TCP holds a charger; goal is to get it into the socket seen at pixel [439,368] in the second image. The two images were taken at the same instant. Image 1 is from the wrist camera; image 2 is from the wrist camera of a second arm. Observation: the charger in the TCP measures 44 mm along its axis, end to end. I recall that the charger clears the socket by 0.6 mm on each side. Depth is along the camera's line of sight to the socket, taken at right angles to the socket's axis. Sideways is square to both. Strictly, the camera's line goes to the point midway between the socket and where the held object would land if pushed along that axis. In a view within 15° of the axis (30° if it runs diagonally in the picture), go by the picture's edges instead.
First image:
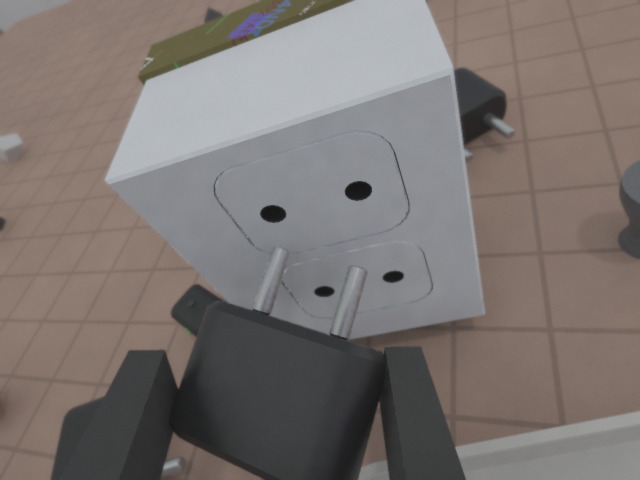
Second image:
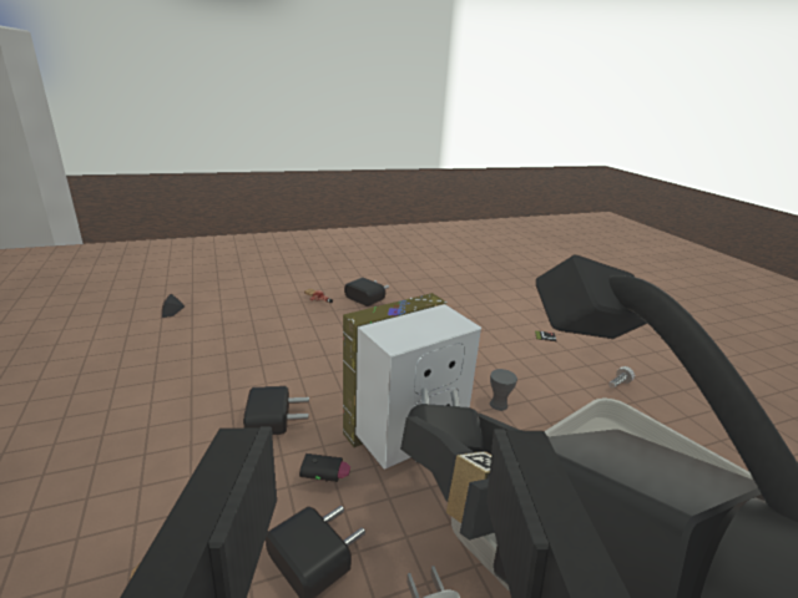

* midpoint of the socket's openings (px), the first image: [314, 202]
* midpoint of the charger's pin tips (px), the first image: [319, 257]
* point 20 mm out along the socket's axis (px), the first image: [316, 282]
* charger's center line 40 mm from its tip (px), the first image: [262, 440]
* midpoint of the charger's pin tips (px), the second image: [438, 390]
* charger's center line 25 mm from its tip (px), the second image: [444, 427]
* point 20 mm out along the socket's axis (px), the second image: [461, 385]
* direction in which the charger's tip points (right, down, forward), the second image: [-0.07, -0.70, 0.71]
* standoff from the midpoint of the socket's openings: 5.1 mm
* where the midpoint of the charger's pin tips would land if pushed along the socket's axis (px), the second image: [433, 386]
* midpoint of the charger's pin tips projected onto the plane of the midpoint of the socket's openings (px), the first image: [318, 239]
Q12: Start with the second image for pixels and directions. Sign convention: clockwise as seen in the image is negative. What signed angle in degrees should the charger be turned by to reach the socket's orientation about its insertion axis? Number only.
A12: 4.5
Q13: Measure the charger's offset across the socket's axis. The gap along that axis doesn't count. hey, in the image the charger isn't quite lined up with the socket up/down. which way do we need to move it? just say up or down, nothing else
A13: up
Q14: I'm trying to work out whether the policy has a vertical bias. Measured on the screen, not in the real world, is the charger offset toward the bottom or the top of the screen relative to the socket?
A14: Bottom
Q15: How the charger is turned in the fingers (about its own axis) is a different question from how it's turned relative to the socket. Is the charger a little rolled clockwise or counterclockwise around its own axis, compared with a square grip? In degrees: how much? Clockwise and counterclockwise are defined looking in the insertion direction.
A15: counterclockwise, 18.9°
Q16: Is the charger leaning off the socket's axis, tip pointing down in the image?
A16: no
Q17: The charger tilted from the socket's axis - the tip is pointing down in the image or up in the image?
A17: up
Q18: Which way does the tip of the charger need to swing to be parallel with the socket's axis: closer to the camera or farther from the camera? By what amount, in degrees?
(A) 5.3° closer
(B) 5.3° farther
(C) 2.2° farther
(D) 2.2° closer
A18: A
